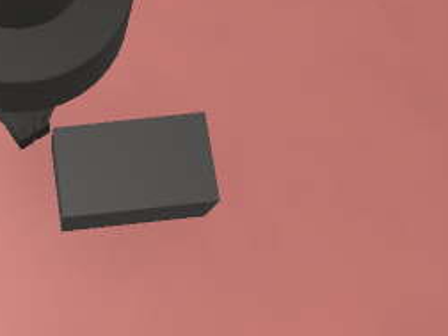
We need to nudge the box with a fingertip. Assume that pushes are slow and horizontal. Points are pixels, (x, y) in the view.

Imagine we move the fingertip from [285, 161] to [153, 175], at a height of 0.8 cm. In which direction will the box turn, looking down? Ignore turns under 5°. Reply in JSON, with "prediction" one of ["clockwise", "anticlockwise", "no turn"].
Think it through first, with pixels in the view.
In the view, it goes mostly left.
The center of mass is at [131, 173]. Projected to the push's height, it's at [129, 178].
The push's line passes through the center of mass.
Pushing left, through the center of mass, slides it with almost no turn.
Answer: {"prediction": "no turn"}
